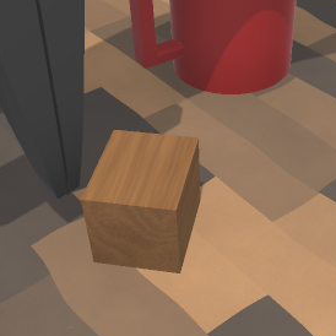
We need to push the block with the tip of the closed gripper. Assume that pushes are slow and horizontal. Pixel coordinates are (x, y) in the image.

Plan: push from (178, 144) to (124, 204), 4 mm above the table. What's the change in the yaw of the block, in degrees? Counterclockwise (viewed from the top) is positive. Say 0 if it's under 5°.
33
